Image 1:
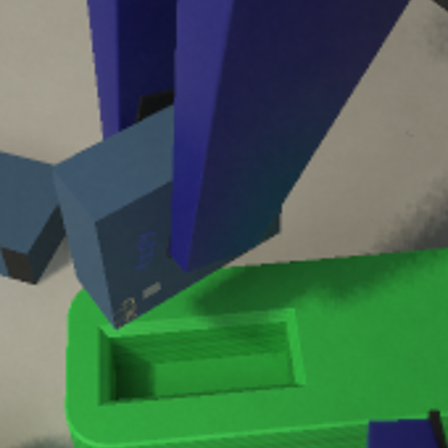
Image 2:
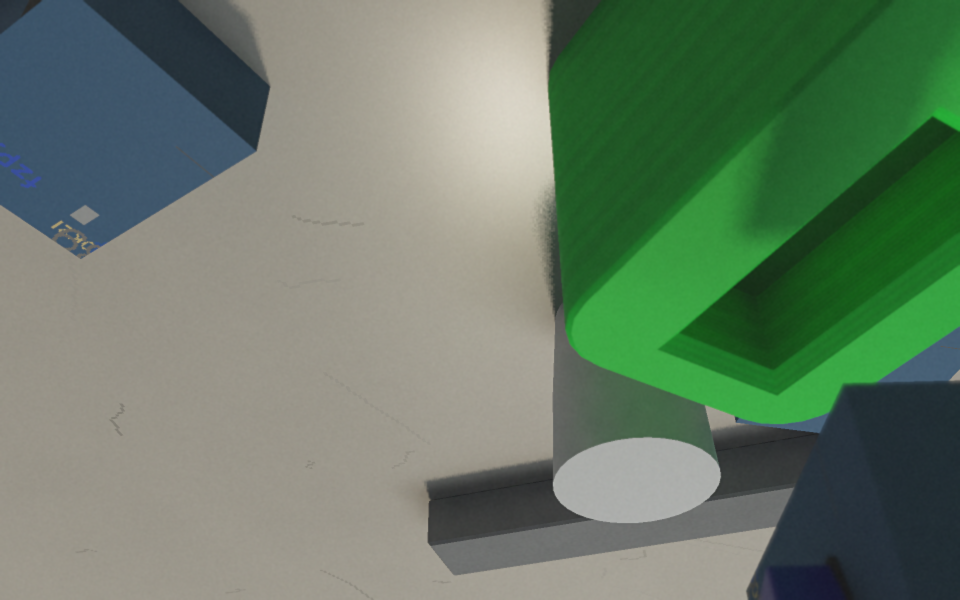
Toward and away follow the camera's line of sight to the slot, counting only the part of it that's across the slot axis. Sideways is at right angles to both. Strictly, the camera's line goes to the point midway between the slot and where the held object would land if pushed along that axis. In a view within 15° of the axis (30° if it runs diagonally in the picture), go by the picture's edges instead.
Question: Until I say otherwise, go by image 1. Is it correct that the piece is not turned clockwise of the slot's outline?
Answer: Yes

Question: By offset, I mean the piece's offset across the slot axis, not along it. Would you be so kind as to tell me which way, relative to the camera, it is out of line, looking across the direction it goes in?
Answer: Away from the camera

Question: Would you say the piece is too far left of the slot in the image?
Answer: Yes

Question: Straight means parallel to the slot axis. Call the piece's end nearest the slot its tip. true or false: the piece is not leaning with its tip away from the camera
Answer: false

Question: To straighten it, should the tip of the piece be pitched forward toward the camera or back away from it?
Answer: The tip should be pitched forward toward the camera.

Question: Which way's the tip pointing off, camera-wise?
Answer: Away from the camera.
